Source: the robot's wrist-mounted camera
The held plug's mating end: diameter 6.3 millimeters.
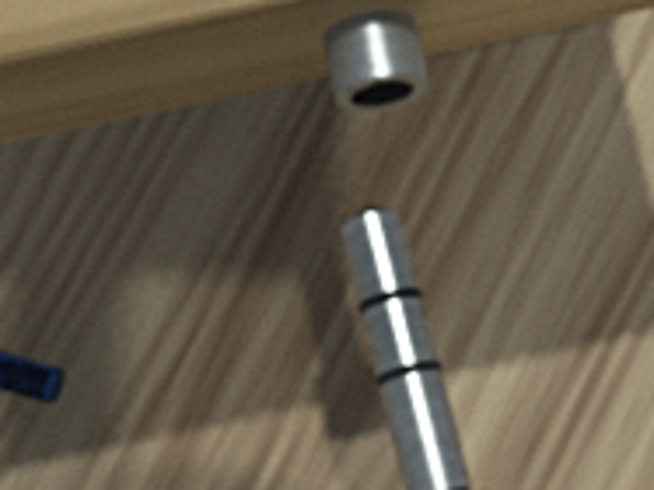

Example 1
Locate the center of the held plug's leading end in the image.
x=368, y=214
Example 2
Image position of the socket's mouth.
x=382, y=93
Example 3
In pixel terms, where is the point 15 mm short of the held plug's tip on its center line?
x=404, y=356
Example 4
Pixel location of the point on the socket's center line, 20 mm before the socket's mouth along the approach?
x=418, y=271
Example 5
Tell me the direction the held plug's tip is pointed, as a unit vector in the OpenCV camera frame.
[-0.26, -0.93, 0.26]
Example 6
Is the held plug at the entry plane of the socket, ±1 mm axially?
no
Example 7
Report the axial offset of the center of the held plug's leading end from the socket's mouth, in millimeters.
15
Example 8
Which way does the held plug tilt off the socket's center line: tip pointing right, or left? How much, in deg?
3° left
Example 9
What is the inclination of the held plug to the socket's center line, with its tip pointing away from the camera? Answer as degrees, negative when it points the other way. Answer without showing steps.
0
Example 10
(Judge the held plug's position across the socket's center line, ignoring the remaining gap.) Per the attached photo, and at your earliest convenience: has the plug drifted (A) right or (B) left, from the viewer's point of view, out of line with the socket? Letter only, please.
B
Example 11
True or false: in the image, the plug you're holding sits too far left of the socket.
True
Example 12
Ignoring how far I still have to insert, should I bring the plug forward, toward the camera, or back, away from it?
I should bring it back.
